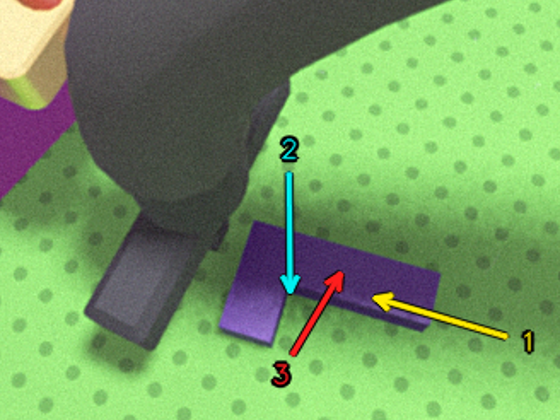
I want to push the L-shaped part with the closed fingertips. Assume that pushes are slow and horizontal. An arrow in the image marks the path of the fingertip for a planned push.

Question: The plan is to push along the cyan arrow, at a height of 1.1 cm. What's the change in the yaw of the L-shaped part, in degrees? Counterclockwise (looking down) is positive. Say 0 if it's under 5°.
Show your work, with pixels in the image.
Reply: The push goes from (289, 174) to (290, 291).
In the image, it goes mostly down.
The center of mass is at (319, 283).
The push's line passes left of the center of mass.
Pushing down, left of the center of mass, turns it counterclockwise.
Answer: 32
